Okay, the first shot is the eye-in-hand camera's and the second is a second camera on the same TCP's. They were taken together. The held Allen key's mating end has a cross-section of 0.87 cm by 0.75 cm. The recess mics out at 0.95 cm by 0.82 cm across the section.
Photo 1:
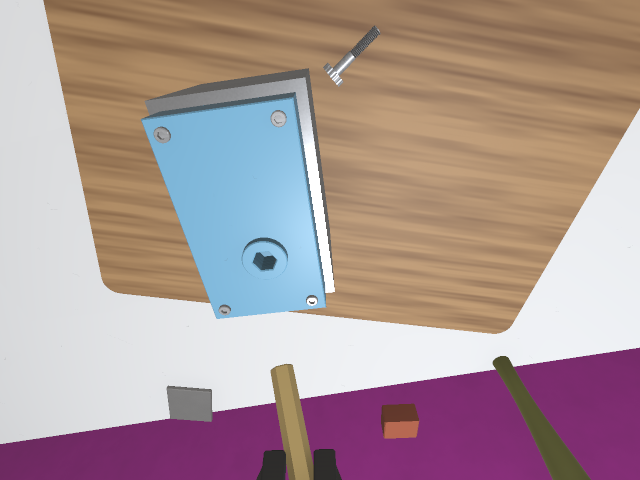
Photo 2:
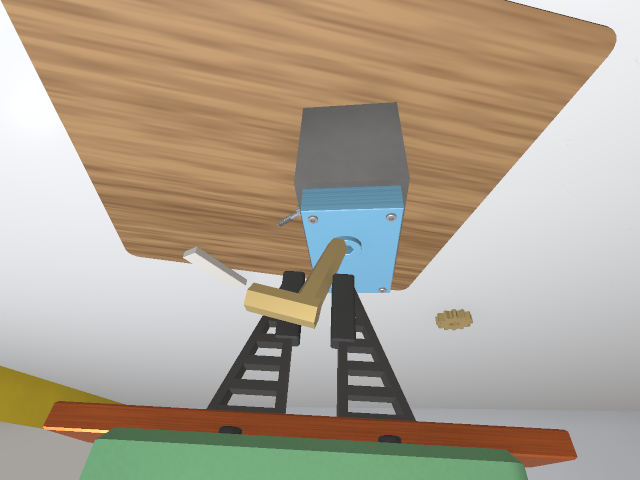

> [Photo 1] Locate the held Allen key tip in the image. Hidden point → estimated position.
[281, 366]
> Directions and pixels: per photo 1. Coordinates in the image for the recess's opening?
[264, 261]
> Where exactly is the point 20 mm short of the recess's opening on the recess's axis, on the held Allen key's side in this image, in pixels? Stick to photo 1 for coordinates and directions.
[256, 294]
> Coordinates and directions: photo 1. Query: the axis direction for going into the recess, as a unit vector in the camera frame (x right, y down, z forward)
[-0.01, -0.50, 0.87]
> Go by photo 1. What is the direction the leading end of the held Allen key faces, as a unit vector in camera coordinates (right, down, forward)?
[-0.25, -0.84, 0.48]
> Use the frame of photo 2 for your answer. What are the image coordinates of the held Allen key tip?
[338, 246]
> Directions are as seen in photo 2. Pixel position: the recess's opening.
[345, 250]
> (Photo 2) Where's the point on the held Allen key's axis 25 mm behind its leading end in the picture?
[323, 273]
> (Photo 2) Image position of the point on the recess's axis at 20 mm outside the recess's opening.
[345, 282]
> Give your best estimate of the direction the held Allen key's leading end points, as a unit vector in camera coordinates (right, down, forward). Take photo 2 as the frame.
[0.25, -0.37, 0.89]
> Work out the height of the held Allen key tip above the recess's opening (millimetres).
21 mm
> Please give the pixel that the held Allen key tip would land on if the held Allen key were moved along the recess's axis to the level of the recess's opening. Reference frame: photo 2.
[338, 208]
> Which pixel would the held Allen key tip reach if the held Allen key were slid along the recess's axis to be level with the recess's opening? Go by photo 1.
[285, 325]
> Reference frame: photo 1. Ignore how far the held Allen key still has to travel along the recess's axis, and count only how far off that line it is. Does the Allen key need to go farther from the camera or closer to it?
Closer to the camera, by 32 mm.
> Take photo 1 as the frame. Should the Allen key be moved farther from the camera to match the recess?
No
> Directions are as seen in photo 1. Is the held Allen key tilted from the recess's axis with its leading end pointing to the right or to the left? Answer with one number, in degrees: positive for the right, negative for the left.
-19.2
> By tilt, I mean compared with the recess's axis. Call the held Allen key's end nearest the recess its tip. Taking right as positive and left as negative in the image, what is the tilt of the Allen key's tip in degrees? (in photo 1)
-19.2°
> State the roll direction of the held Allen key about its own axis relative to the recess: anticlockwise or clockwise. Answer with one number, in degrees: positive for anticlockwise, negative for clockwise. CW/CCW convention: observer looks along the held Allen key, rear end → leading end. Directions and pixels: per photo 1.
-7.1
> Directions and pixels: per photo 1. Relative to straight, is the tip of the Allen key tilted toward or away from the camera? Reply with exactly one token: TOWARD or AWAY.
TOWARD
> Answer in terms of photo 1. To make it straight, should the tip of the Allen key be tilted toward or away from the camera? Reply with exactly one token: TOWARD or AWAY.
AWAY
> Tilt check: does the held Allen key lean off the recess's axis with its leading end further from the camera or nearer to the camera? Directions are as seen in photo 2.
Further
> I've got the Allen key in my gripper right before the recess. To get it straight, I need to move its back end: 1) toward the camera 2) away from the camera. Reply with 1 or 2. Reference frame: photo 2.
2
